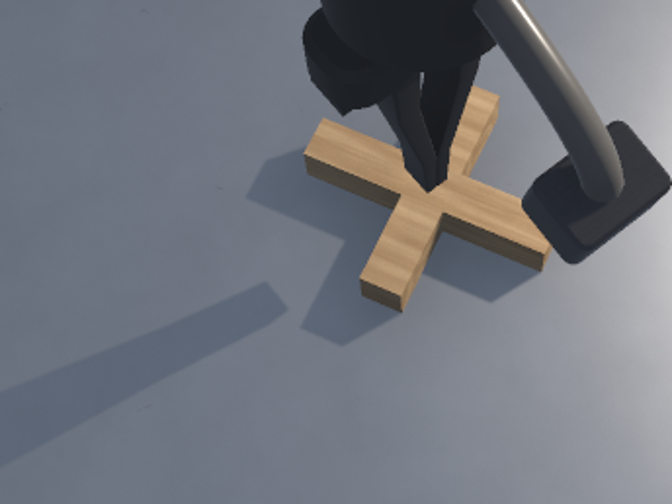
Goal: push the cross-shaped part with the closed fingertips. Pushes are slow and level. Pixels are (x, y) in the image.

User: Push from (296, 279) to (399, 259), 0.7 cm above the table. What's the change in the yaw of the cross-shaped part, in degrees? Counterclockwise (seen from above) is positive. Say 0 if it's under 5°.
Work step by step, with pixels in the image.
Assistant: In the image, it goes mostly right.
The center of mass is at (431, 194).
The push's line passes below the center of mass.
Pushing right, below the center of mass, turns it counterclockwise.
Answer: 17
